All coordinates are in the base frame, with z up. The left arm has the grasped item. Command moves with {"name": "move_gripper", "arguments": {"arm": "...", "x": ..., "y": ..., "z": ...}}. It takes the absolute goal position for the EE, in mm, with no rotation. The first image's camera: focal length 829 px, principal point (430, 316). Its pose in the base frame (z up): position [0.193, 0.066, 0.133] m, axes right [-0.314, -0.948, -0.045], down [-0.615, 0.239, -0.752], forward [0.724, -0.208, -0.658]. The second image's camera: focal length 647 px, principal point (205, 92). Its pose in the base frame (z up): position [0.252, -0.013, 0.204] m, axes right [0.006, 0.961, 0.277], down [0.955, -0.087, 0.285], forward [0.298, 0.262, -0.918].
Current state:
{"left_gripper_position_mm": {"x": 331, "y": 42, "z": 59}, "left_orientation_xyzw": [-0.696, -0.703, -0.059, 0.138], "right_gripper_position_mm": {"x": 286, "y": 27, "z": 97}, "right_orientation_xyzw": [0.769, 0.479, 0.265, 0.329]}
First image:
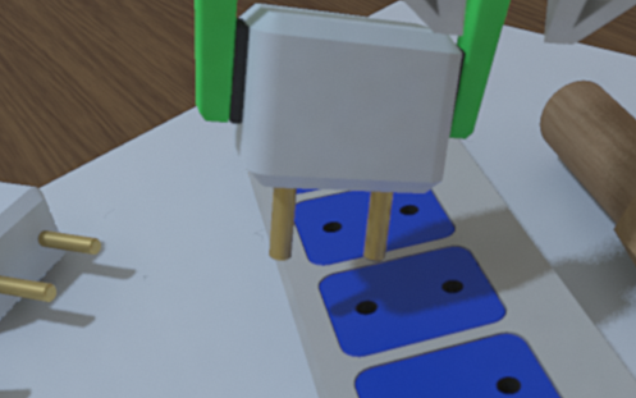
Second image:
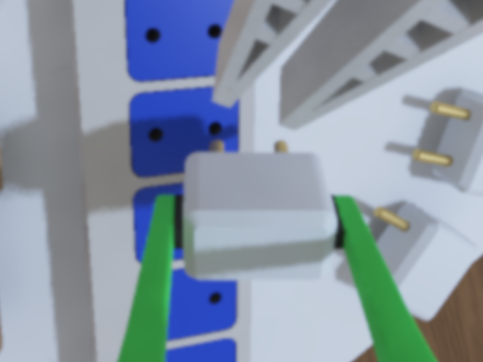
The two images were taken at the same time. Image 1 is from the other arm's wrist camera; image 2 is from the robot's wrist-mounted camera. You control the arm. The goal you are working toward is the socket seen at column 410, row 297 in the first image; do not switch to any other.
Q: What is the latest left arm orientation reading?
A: [-0.696, -0.703, -0.059, 0.138]

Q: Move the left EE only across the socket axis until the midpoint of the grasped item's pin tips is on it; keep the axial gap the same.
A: {"name": "move_gripper", "arguments": {"arm": "left", "x": 330, "y": 26, "z": 59}}

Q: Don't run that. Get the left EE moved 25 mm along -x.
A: {"name": "move_gripper", "arguments": {"arm": "left", "x": 306, "y": 42, "z": 59}}
